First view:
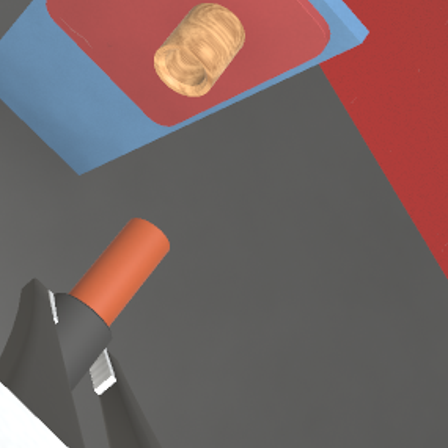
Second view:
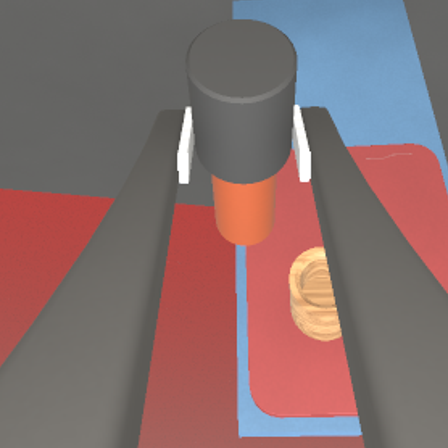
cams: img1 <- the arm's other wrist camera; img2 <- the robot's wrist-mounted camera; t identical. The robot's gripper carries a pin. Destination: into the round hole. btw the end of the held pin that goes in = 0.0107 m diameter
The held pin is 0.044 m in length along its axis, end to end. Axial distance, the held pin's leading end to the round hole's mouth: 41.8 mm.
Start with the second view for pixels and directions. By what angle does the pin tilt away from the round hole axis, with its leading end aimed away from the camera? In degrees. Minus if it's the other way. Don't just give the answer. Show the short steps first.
If it were straight, the pin would be seen about 28° from end-on
It's seen about 28° from end-on
Its back end leans 28 - 28 = 0°
=> 0
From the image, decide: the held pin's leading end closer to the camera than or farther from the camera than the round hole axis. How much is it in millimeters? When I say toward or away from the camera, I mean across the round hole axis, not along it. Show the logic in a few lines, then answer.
The second view: leading end at (245, 217), round hole at (324, 279)
The first view: leading end at (148, 235), round hole at (182, 71)
Let g be the gap along the axis, d the offset away from the second view's camera, and s the offset to the right in the second view
s ≈ -15.4 mm
In the second view it looks 9.1 mm out along the axis: 0.39 g + 0.91 d + 0.11 s = 9.1
In the first view it looks 31.4 mm out along the axis: 0.78 g + 0.6 d - 0.17 s = 31.4
Solving: g = 41.4 mm, d = -5.9 mm
=> Closer, 5.9 mm
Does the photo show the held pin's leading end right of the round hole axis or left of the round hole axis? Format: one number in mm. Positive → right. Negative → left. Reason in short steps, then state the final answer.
Leading end at (245, 217), round hole at (324, 279)
Gap along the axis ≈ 41.8 mm
Pushed straight in, it lands at (257, 307)
Its miss has a component of 67.6 px left
Scale that way ≈ 4.39 px/mm
Offset = 67.6 / 4.39 = 15.4 mm
=> -15.4
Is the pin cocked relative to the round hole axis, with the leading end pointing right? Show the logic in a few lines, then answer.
Leading end at (245, 217)
30 mm back along its center line: (242, 120)
If it were straight, that would be at (231, 119)
The difference has a component of 11.4 px right
At about 6.72 px/mm, that's 11.4 / 6.72 = 1.7 mm
Its back end leans asin(1.7 / 30) = 3° that way, so its leading end points left
=> No
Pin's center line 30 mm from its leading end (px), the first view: (65, 338)
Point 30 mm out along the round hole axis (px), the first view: (115, 155)
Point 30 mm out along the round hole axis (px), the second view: (326, 216)
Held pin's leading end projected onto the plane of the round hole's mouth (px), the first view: (240, 108)
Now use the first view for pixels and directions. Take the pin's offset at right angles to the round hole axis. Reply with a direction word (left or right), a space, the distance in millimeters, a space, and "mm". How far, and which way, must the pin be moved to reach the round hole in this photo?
left 16.6 mm
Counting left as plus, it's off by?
-16.6 mm
